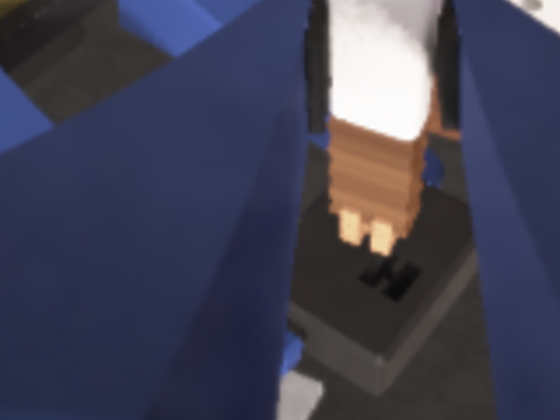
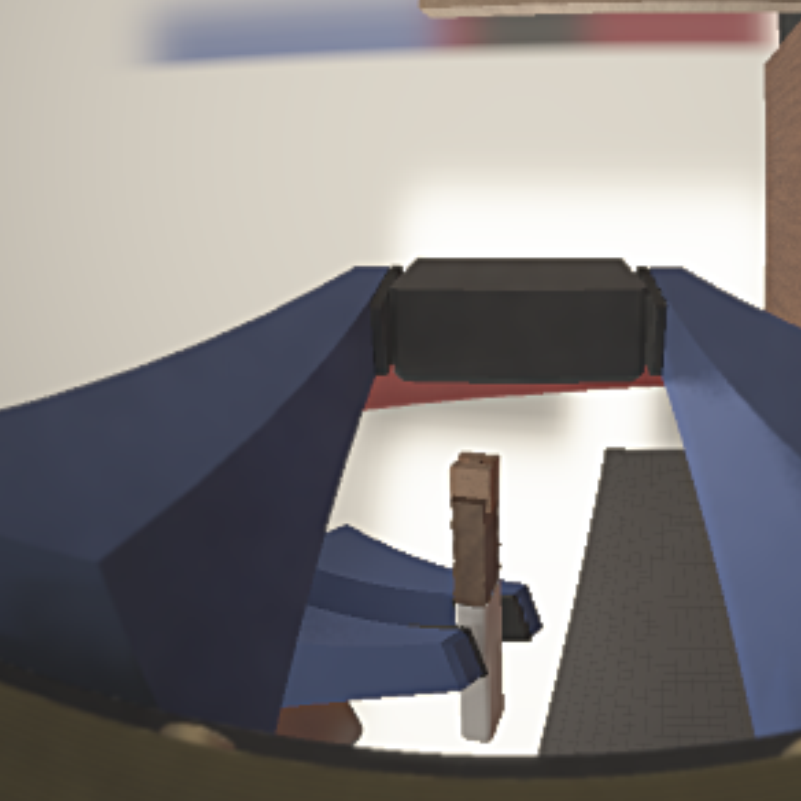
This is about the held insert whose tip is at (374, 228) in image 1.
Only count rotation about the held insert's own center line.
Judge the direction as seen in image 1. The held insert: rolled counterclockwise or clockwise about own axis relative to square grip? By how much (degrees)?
22° clockwise

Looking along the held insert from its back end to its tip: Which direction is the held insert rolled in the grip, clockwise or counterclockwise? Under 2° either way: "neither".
clockwise
